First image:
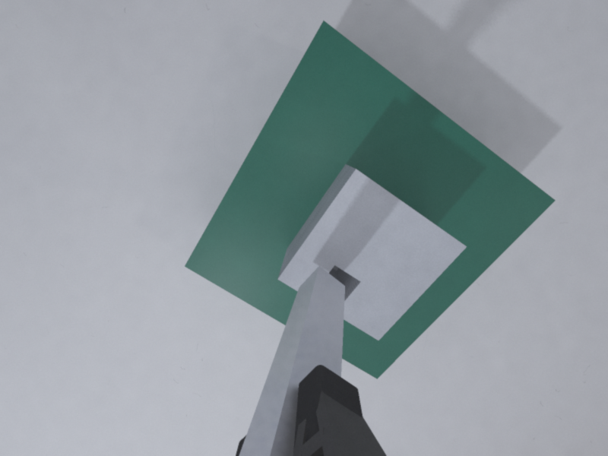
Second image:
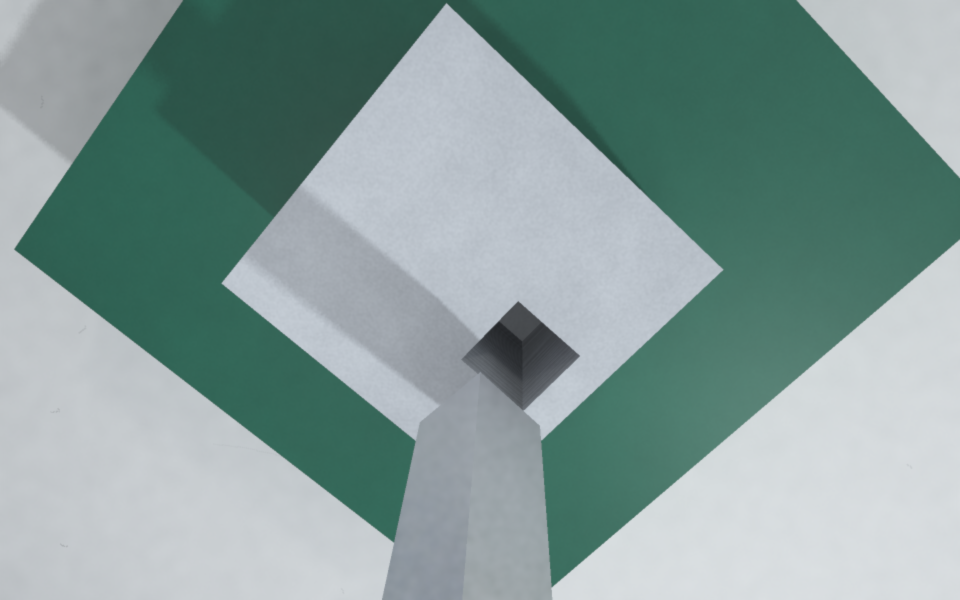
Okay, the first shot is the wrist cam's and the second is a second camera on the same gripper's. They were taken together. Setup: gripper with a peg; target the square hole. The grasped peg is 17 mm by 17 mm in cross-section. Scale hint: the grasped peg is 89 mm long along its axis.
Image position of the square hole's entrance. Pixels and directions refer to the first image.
[338, 285]

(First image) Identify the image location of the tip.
[321, 286]

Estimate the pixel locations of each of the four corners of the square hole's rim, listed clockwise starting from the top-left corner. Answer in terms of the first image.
[334, 265], [360, 281], [342, 304], [316, 288]

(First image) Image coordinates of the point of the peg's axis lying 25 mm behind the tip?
[315, 318]

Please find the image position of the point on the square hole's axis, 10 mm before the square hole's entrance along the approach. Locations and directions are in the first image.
[340, 294]

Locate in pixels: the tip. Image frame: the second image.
[479, 424]

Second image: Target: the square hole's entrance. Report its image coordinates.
[520, 357]

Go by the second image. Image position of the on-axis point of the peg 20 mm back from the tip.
[474, 492]

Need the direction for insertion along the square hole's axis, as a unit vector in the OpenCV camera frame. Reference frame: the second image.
[0.05, -0.29, 0.96]

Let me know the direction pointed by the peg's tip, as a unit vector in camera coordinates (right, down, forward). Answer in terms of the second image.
[0.03, -0.41, 0.91]

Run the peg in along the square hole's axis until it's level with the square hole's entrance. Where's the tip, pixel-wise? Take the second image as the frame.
[483, 394]

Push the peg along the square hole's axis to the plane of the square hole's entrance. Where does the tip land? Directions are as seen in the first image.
[321, 274]

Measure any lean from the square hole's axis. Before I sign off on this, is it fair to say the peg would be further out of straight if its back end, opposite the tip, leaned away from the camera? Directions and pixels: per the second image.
Yes

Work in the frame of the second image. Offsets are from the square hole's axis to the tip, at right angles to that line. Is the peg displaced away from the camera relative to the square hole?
Yes

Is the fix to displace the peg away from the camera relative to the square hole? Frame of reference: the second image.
No

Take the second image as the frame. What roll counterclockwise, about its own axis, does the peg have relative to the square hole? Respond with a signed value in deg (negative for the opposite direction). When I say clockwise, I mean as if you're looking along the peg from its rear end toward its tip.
-4.1

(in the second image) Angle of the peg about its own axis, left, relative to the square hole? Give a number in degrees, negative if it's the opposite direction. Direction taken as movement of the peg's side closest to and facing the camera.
-4.1

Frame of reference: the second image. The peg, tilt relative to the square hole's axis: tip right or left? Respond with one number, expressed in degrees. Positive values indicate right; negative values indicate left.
-1.4

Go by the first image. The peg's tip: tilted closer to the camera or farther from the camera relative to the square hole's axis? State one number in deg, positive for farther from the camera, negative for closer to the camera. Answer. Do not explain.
-1.2

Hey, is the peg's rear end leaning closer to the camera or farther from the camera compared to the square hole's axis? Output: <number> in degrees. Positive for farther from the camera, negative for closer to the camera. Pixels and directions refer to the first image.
1.2

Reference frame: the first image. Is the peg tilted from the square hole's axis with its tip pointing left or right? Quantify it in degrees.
7.5° right
